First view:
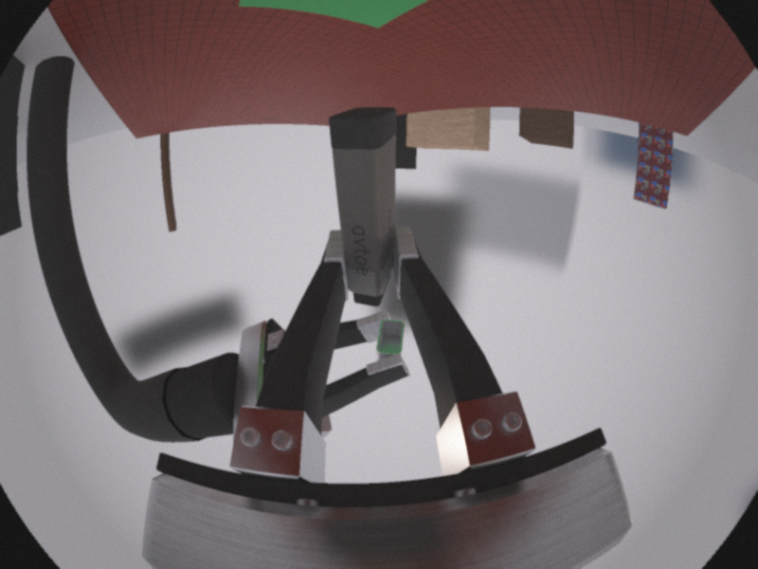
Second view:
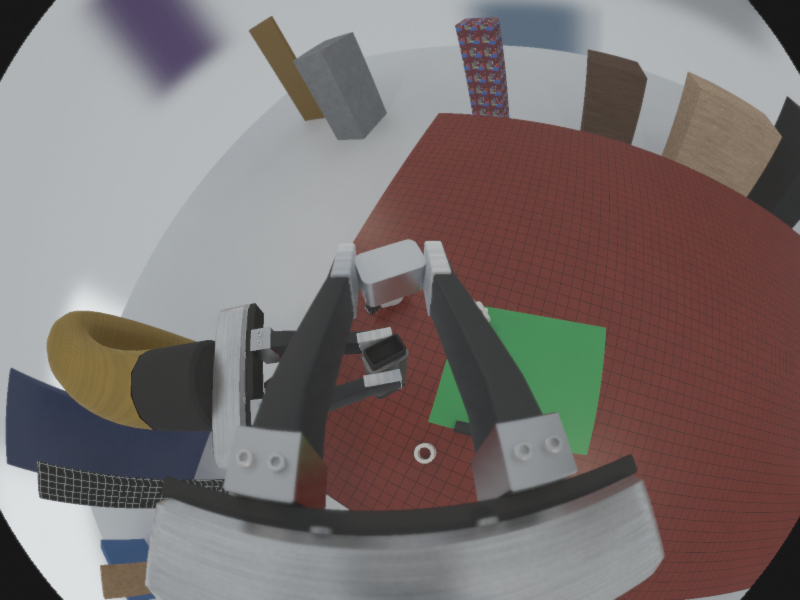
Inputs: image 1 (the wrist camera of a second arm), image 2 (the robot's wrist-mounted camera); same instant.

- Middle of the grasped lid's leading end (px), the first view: (390, 336)
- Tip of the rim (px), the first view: (373, 287)
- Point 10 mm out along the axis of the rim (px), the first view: (373, 300)
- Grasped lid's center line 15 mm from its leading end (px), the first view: (390, 348)
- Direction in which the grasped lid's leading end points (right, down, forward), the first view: [-0.01, -0.74, -0.67]
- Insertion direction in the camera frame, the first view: [-0.02, -0.74, -0.68]
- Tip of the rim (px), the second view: (384, 349)
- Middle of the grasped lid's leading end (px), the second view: (391, 285)
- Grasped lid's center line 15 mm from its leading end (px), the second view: (390, 265)
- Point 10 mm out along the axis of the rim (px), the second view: (384, 343)
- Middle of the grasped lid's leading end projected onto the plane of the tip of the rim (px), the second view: (392, 333)
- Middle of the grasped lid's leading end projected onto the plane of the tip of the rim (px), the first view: (391, 277)
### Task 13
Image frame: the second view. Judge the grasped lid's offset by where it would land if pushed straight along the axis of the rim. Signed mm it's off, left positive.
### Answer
-5.3 mm
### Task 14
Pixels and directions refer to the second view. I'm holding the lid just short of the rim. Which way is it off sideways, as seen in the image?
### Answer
Right.
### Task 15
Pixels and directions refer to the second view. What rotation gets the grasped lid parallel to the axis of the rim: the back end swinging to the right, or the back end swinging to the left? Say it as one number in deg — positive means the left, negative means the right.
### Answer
-1
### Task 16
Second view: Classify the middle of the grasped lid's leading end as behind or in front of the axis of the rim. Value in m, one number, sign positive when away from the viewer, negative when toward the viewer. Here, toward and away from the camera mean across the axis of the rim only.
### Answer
0.0112
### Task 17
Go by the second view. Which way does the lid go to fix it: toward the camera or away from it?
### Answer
Toward the camera, 11.2 mm.
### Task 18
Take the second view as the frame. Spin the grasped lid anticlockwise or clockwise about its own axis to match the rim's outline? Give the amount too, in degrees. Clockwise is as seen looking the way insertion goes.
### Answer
Anticlockwise, 7°
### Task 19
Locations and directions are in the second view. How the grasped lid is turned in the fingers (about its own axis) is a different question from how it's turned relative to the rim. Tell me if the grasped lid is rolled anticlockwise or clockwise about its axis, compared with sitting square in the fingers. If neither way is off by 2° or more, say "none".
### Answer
Anticlockwise
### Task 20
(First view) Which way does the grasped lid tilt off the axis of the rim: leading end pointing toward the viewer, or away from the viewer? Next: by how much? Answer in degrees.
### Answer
Away, 1°
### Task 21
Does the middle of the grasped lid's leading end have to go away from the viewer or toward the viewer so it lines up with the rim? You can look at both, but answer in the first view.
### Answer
Toward
